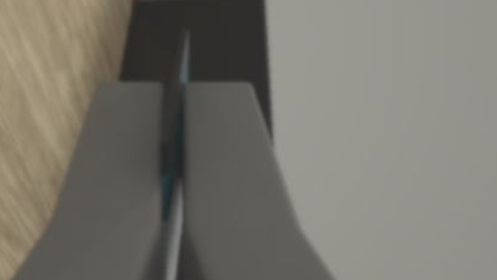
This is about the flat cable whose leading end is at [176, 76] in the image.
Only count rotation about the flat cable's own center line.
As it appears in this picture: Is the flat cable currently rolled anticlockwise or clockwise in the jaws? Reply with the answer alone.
Clockwise

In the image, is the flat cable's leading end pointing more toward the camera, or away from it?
Toward

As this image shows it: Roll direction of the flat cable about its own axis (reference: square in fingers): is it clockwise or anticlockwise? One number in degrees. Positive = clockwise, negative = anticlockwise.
+6

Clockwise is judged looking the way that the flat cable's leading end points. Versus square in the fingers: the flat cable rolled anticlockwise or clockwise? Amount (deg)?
Anticlockwise, 6°
